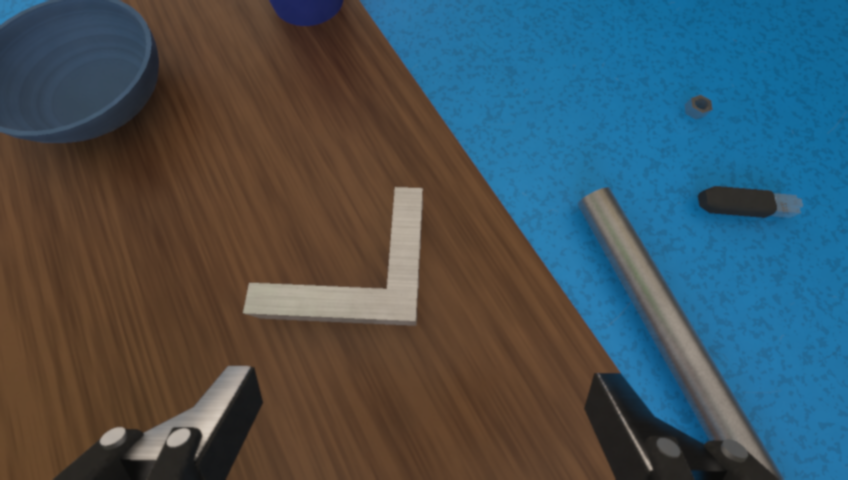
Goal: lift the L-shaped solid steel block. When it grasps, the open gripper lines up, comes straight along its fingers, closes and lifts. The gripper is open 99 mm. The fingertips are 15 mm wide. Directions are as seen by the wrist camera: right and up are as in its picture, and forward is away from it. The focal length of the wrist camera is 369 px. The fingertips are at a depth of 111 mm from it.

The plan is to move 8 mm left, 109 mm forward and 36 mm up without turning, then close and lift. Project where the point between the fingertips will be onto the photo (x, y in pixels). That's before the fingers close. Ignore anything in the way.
[410, 253]

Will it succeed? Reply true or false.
false
